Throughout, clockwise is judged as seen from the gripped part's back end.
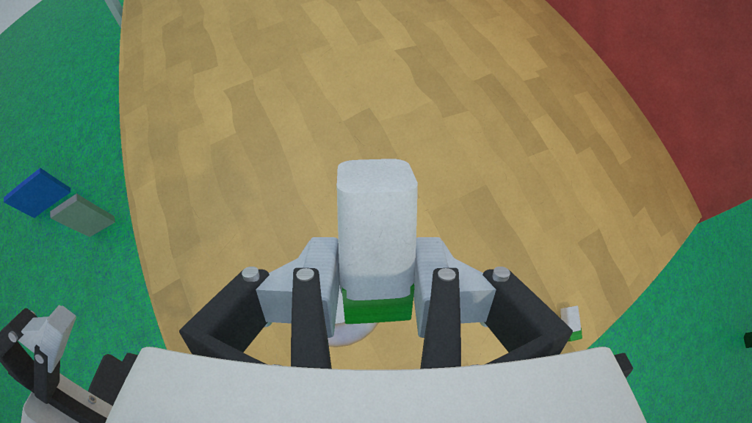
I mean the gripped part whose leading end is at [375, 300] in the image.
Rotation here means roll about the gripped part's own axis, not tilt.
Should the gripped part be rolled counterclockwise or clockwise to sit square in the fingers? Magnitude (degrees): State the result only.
Clockwise, 5 degrees

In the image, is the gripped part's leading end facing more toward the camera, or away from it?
Away
